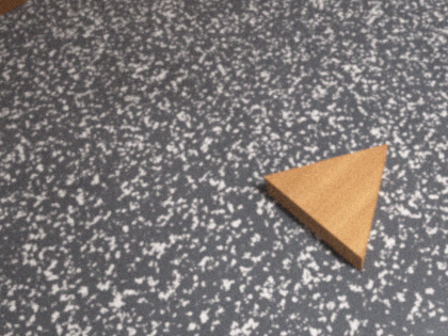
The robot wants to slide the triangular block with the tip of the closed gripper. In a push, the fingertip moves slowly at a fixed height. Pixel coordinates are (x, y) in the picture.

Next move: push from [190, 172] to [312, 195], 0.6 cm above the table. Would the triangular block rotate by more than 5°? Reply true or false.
false
